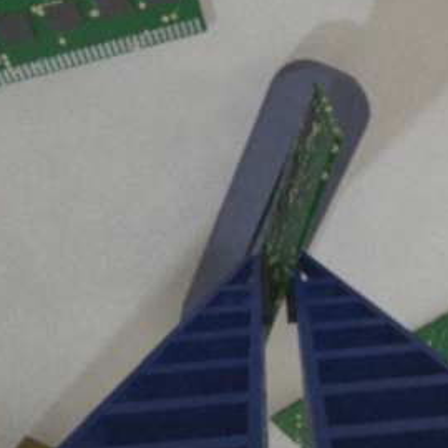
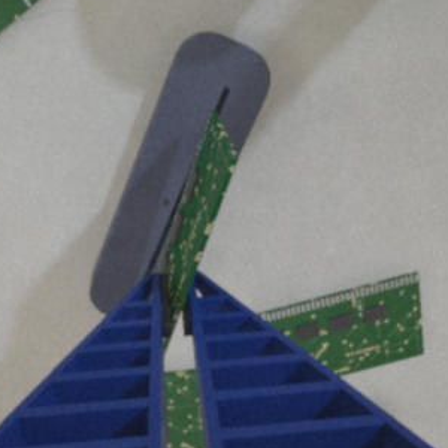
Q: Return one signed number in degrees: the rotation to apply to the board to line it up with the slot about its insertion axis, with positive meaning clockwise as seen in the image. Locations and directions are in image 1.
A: 4
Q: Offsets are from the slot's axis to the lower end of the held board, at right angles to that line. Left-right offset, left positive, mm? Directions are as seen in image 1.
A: -2.4 mm
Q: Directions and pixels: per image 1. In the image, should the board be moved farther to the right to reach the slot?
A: No
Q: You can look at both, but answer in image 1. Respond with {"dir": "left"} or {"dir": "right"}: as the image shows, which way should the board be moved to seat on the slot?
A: {"dir": "left"}
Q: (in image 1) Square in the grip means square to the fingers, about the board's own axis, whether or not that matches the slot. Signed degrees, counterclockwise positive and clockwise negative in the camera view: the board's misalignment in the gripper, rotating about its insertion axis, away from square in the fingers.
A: -21°
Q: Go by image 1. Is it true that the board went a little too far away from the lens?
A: No
